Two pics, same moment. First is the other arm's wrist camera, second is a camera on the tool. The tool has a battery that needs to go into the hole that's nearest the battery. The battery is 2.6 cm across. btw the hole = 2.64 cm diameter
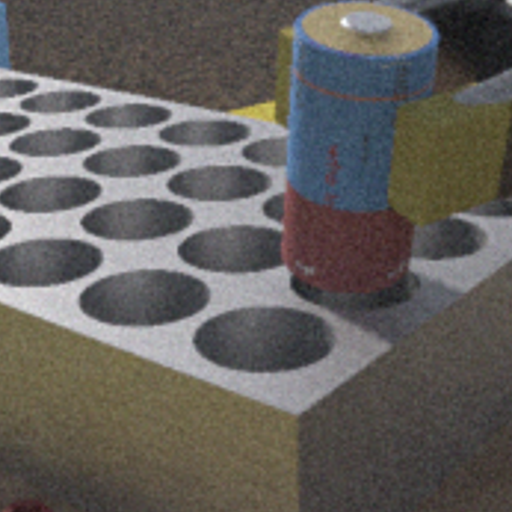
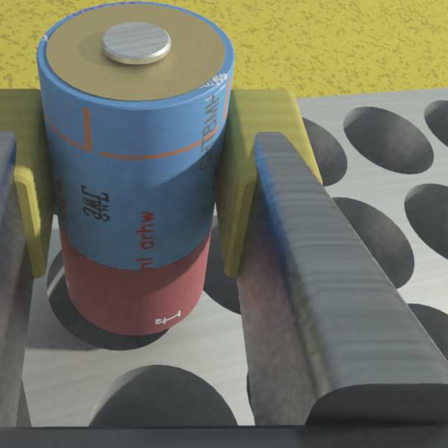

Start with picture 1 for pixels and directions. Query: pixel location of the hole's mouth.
(355, 281)

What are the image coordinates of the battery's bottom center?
(345, 256)

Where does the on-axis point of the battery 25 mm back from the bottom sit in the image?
(356, 148)

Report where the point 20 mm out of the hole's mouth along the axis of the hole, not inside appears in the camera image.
(356, 188)

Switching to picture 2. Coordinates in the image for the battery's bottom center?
(135, 275)

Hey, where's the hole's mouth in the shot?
(115, 286)

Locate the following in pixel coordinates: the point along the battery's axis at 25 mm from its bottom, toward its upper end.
(135, 182)

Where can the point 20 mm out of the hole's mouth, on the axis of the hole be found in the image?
(135, 225)

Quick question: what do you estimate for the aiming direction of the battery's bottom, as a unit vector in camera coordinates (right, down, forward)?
[-0.01, 0.72, 0.69]

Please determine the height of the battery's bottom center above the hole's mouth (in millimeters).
4.5

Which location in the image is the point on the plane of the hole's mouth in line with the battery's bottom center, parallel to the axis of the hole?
(130, 287)

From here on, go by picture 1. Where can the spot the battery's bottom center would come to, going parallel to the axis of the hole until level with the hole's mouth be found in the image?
(345, 276)

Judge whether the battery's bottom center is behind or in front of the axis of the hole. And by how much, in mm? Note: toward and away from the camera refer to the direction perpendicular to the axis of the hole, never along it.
2.4 mm behind

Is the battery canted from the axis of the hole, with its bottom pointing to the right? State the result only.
no

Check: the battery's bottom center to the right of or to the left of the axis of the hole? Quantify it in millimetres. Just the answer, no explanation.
1.9 mm left

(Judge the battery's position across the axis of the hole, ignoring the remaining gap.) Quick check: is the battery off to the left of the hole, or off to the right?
It's off to the left.

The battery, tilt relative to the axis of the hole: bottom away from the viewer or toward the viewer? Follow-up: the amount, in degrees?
11° away

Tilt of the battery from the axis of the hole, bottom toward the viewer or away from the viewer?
away
